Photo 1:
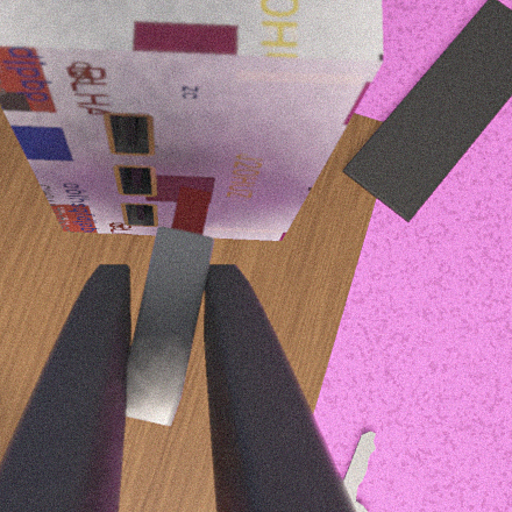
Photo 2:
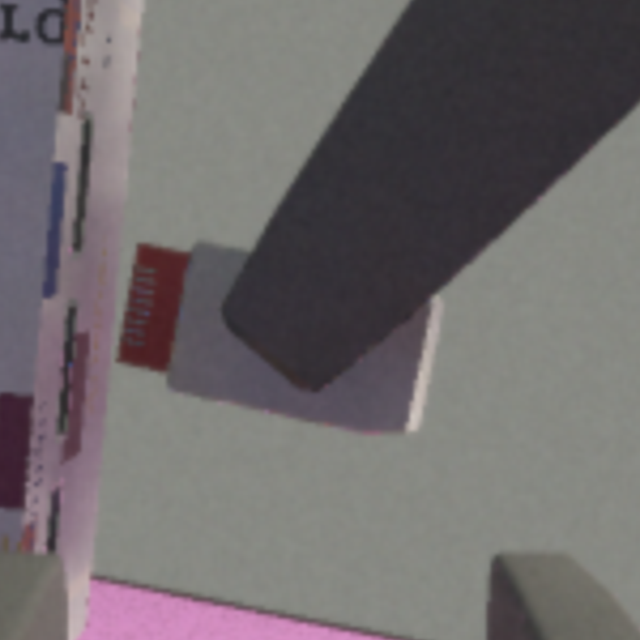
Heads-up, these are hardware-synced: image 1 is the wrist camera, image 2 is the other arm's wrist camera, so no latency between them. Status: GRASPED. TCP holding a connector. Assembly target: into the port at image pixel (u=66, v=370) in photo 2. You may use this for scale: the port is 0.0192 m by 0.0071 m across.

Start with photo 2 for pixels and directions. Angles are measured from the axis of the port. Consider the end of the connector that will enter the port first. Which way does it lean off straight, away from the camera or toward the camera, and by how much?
Away from the camera, 9°
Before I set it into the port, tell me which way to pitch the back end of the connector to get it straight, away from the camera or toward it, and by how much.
Away from the camera by 9°
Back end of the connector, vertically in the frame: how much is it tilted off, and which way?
6°, down
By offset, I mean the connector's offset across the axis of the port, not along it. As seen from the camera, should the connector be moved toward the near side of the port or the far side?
near
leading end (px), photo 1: (195, 198)
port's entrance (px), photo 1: (136, 181)
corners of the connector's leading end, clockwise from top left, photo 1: (180, 185), (211, 192), (208, 210), (180, 204)
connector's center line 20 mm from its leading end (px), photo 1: (175, 289)
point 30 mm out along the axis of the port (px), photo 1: (128, 309)
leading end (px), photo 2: (132, 302)
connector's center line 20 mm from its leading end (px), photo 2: (254, 329)
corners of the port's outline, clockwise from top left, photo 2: (67, 307), (76, 305), (65, 432), (56, 436)
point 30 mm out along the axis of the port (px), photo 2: (265, 392)
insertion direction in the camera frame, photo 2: [-0.99, -0.11, 0.07]
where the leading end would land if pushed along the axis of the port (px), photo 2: (88, 298)
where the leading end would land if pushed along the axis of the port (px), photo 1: (196, 168)
